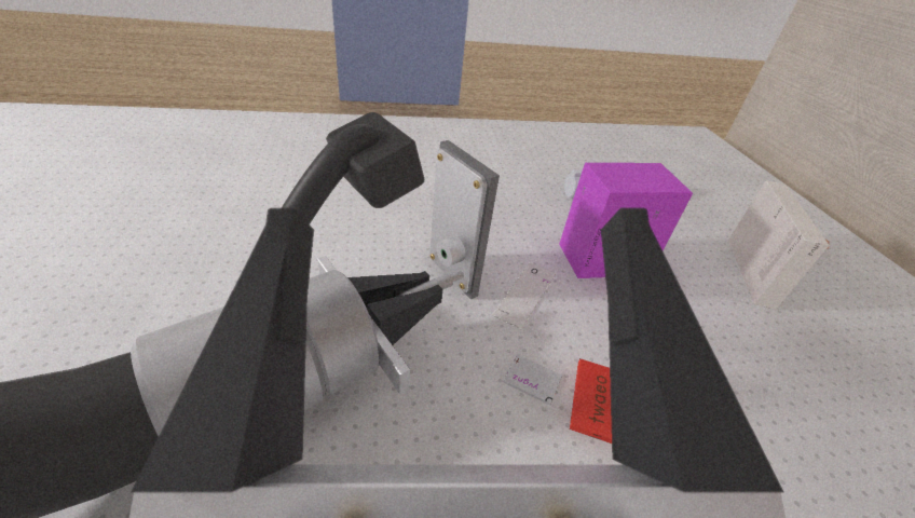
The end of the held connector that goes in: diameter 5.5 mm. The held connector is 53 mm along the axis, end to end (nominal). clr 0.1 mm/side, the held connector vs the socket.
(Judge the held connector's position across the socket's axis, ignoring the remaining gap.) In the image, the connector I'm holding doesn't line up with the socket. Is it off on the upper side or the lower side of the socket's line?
lower
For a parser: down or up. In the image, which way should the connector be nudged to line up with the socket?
up
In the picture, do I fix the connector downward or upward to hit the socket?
Fix it upward in the picture.
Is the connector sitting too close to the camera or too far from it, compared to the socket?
Too close
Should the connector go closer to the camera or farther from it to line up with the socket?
Farther
